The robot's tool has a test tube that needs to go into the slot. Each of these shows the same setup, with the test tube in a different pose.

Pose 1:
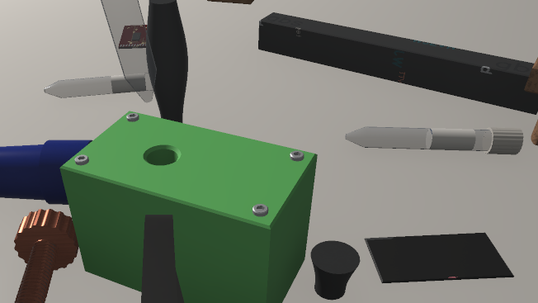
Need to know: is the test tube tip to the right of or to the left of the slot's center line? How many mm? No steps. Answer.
3 mm left

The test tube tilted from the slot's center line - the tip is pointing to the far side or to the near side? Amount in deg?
3 deg to the near side

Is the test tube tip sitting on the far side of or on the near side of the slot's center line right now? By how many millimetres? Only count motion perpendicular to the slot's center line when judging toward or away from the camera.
2 mm to the far side

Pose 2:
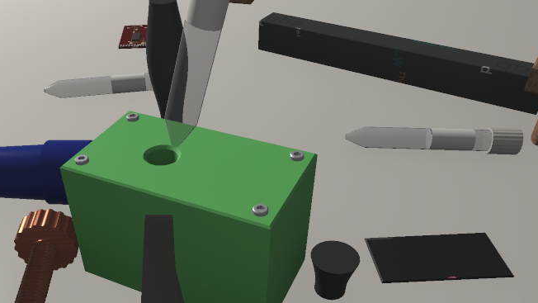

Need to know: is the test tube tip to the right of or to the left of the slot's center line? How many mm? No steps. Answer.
5 mm right

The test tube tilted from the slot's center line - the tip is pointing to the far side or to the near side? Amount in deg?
3 deg to the far side

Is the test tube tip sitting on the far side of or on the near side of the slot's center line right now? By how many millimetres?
9 mm to the near side

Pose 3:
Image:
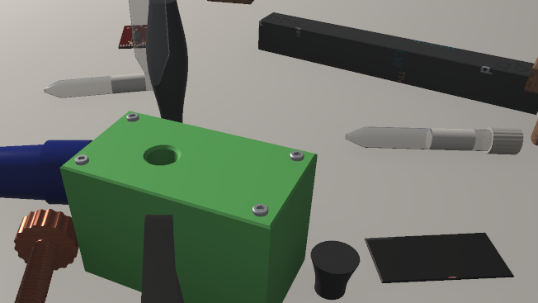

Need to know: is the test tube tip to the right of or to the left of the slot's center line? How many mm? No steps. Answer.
0 mm

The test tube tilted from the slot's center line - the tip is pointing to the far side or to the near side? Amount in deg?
0 deg

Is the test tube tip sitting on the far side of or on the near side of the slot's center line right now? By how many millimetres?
0 mm

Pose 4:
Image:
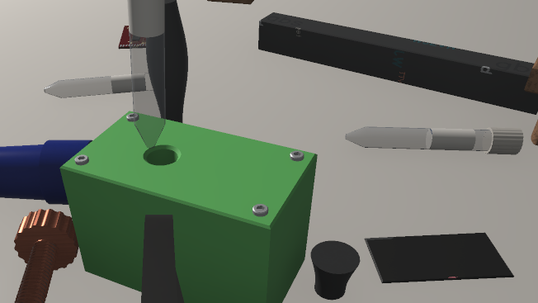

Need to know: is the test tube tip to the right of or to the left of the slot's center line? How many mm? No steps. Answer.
4 mm left

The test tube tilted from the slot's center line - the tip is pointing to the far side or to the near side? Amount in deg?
2 deg to the far side

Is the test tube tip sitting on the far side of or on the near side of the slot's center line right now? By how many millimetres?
2 mm to the far side

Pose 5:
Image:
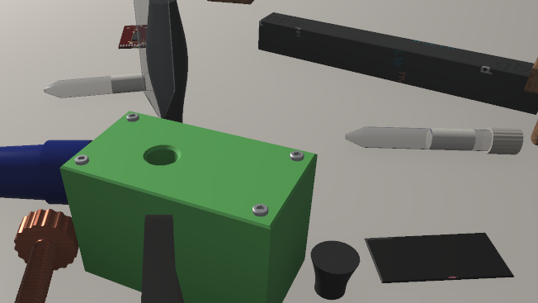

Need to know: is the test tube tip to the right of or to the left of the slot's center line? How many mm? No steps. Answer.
1 mm right

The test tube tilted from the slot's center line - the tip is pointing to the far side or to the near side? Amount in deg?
0 deg

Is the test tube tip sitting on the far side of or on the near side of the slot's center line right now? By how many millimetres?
7 mm to the far side

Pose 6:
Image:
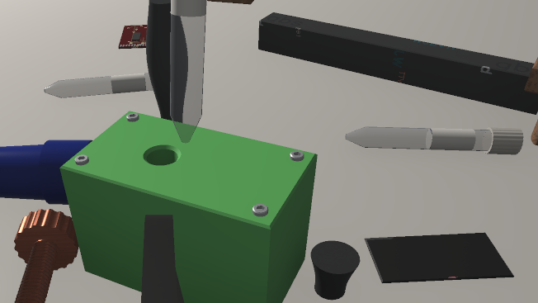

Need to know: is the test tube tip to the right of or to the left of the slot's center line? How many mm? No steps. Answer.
8 mm right

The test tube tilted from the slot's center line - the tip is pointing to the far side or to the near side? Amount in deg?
9 deg to the near side

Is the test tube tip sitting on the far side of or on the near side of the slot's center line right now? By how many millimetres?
2 mm to the near side

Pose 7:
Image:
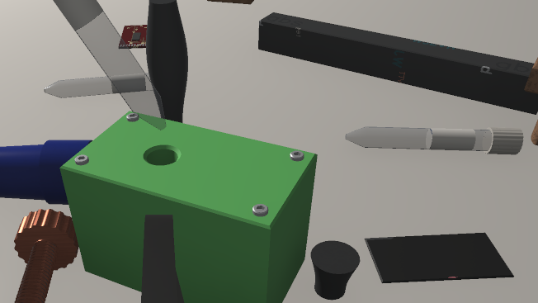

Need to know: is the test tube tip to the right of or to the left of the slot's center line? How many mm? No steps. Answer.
1 mm right

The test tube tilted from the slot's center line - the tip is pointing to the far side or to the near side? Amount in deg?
8 deg to the near side

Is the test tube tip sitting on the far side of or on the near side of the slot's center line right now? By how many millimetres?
1 mm to the far side

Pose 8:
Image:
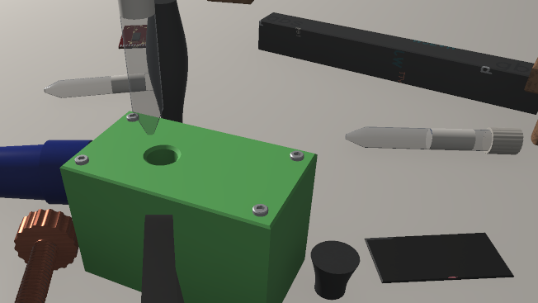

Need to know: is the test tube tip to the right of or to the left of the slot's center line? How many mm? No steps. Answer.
3 mm left

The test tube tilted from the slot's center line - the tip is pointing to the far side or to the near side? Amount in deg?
0 deg

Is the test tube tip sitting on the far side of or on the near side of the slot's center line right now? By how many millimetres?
4 mm to the far side
